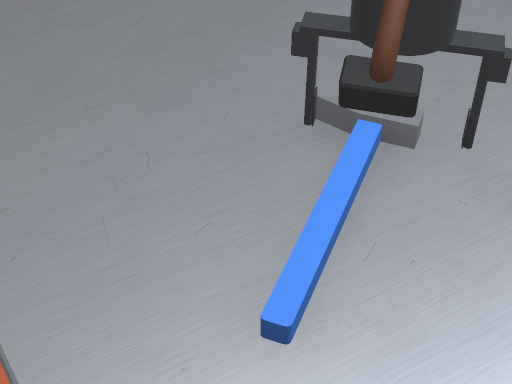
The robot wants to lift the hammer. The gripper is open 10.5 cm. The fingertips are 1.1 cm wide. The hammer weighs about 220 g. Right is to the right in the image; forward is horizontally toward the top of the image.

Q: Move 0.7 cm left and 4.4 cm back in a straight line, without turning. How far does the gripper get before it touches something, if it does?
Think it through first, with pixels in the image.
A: Path of the gripper's tip: (386, 132) to (384, 171)
Height above the table: 1.0 cm to 1.0 cm
Nothing is in the way.
Answer: All the way
